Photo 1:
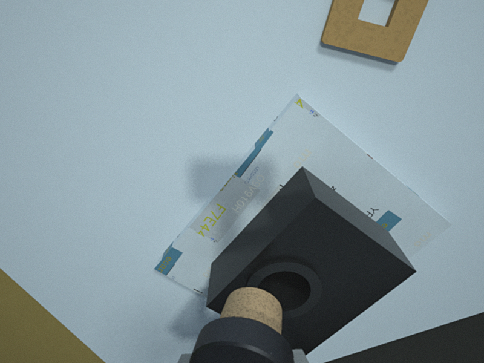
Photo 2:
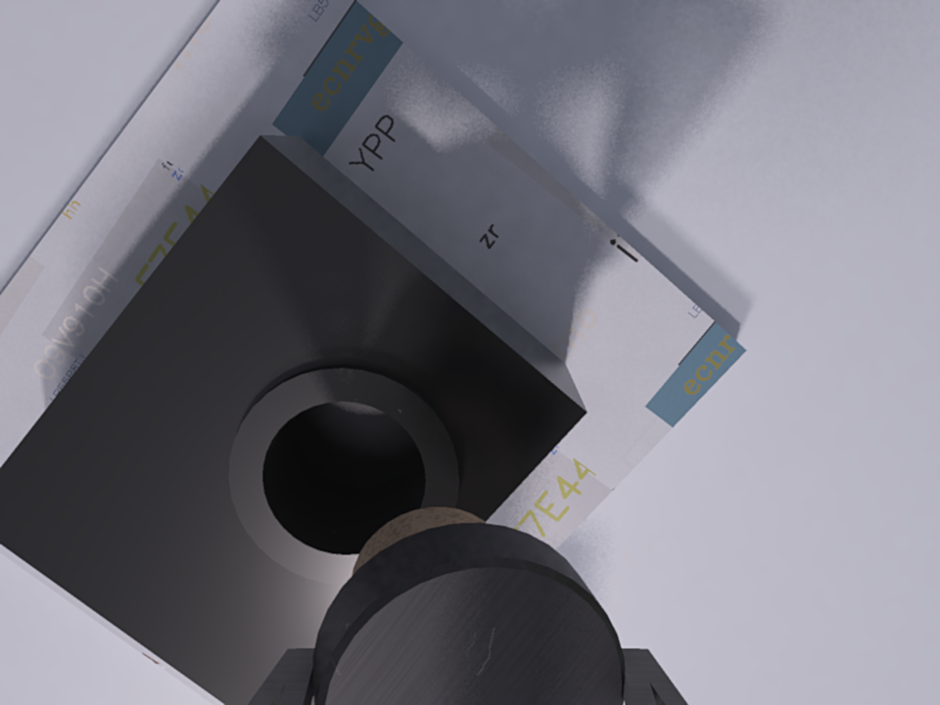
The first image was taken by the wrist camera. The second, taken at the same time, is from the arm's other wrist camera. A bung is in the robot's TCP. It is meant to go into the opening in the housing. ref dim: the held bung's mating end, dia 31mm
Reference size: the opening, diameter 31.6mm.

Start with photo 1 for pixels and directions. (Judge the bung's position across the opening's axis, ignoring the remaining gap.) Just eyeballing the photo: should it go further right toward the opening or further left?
It should go further right.

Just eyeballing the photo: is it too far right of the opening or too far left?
It's too far left.

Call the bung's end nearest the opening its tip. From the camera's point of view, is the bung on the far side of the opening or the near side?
The near side

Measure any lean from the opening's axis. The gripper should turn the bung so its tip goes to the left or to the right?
So the tip goes to the left.
